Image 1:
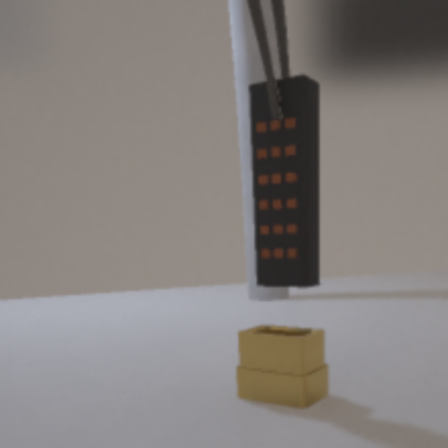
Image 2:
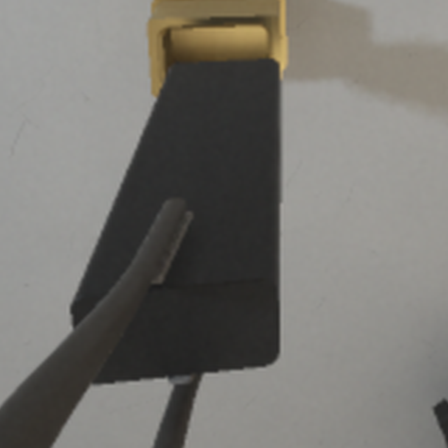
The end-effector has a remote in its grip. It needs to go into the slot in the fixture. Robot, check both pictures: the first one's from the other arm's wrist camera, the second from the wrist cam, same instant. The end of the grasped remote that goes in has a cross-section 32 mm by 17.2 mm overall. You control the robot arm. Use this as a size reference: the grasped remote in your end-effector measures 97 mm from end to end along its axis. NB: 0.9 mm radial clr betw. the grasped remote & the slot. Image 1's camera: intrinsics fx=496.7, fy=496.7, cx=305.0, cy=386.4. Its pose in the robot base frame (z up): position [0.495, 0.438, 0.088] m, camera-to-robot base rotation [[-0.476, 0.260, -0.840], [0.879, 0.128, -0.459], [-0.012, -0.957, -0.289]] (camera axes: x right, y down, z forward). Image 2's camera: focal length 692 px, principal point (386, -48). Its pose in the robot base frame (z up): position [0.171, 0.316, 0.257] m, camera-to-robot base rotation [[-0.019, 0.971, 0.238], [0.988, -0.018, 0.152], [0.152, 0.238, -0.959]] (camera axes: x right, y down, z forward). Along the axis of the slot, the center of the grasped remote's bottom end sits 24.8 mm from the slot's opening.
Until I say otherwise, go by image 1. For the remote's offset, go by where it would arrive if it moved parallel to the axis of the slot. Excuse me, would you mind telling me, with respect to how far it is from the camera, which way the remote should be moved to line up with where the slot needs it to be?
Farther from the camera
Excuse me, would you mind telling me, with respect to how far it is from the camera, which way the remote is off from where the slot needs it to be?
Too near the camera
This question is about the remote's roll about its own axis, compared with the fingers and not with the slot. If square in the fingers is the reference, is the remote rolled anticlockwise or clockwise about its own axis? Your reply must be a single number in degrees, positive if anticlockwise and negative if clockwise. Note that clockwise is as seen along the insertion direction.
-11
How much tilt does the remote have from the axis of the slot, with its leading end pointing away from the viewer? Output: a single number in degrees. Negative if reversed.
-1
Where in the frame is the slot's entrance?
(281, 330)
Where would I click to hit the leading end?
(288, 285)
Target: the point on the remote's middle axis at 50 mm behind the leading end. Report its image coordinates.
(286, 186)
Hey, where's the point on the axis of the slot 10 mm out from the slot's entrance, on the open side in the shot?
(280, 312)
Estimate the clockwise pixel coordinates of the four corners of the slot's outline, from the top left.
(246, 331), (265, 325), (316, 330), (299, 336)
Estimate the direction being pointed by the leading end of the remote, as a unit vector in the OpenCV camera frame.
[0.01, 0.96, 0.27]
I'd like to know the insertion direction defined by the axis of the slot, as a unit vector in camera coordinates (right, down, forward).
[0.01, 0.96, 0.29]
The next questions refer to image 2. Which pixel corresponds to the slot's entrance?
(216, 56)
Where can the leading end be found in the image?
(226, 87)
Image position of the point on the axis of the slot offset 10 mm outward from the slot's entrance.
(213, 68)
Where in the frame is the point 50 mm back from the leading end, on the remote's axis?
(208, 178)
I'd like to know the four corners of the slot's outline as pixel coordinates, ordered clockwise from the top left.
(161, 31), (267, 27), (268, 80), (164, 85)
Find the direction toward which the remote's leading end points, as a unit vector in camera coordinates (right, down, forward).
[-0.14, -0.22, 0.96]
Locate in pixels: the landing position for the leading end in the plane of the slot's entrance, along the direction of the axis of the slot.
(231, 55)
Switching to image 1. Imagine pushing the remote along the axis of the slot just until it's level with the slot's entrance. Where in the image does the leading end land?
(289, 331)
